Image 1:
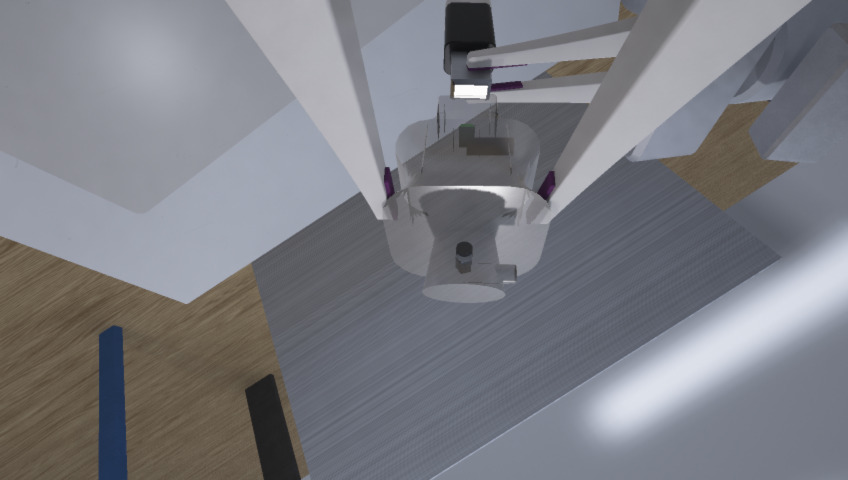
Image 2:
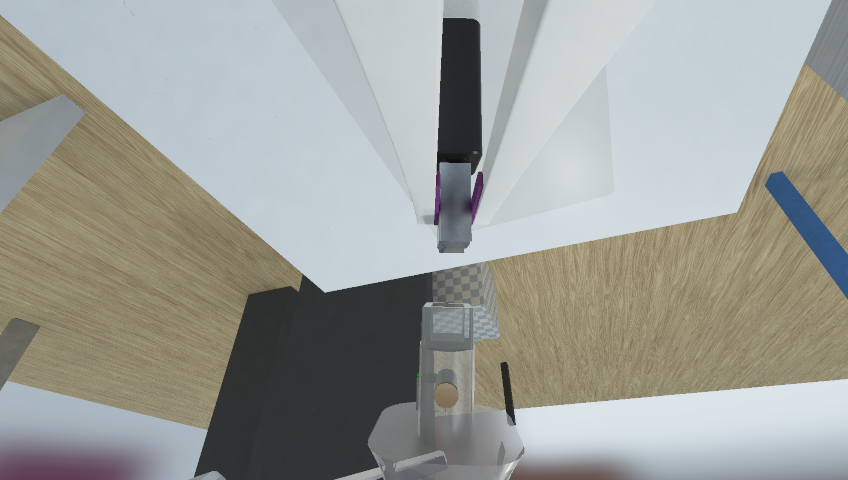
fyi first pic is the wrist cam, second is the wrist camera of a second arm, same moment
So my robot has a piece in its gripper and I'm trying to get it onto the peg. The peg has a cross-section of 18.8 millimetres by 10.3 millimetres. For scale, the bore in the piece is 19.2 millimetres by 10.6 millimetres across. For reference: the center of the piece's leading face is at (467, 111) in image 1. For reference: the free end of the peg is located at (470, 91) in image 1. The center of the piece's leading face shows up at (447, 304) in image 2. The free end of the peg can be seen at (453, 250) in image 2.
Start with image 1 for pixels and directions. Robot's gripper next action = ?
Roll the piece 4 deg clockwise, as seen from its back end. Move the piece 2 mm right and 2 mm to the far side. Then slide it straight on.
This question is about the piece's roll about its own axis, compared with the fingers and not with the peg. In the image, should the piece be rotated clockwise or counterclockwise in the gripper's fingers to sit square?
clockwise
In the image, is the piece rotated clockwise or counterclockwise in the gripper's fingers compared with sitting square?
counterclockwise
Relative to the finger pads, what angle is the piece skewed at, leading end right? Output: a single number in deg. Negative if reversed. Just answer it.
2
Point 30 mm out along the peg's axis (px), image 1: (472, 132)
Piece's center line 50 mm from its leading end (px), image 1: (465, 192)
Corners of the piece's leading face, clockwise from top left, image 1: (438, 95), (497, 94), (494, 126), (439, 127)
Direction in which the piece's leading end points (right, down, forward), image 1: [0.07, -0.78, 0.62]
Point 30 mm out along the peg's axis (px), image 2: (453, 342)
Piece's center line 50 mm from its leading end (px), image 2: (445, 461)
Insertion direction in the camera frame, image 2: [0.00, -0.99, 0.13]
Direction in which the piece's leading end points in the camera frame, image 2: [0.02, -1.00, 0.09]
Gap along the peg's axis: 18 mm
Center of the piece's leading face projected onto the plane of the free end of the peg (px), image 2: (447, 251)
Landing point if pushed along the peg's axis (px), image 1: (466, 88)
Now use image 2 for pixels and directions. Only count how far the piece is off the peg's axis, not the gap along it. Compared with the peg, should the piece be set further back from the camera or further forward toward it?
Further forward
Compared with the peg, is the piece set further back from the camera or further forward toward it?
Further back
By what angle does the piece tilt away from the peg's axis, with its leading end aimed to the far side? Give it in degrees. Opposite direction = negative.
-2
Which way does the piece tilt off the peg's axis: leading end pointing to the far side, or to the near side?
Near side
